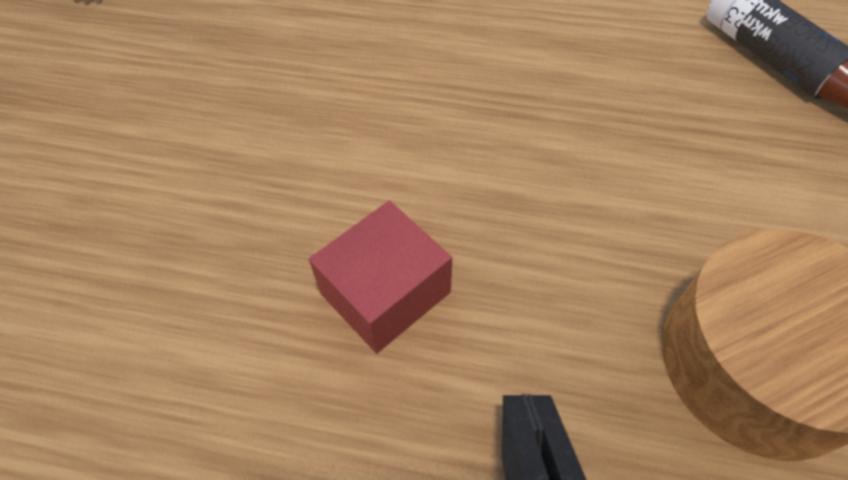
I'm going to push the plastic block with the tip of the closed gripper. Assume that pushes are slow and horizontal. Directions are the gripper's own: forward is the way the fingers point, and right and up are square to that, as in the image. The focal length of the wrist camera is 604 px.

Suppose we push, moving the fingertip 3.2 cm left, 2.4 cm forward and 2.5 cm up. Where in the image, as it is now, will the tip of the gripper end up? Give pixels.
[400, 301]

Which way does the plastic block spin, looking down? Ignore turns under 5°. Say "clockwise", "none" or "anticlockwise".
none

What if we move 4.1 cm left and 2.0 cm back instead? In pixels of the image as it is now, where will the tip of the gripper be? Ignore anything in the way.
[346, 471]

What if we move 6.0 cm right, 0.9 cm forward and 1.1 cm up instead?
[757, 368]

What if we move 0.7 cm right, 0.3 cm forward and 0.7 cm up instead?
[551, 391]

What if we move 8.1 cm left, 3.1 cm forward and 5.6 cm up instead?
[224, 186]
